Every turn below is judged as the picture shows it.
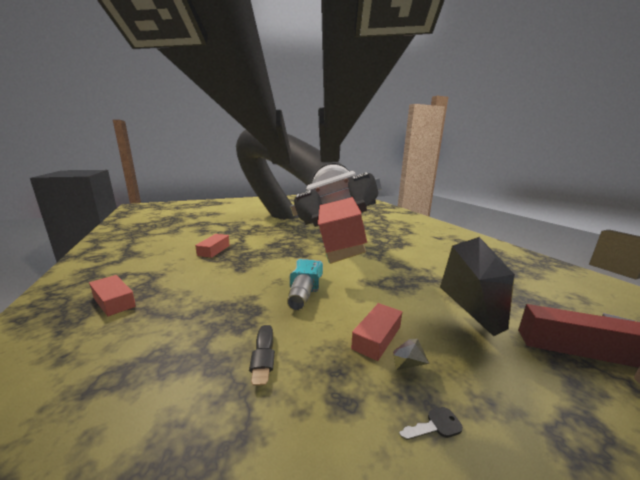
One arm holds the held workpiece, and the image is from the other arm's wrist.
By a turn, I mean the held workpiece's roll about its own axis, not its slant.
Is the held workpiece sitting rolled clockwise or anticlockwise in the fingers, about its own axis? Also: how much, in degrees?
clockwise, 3°
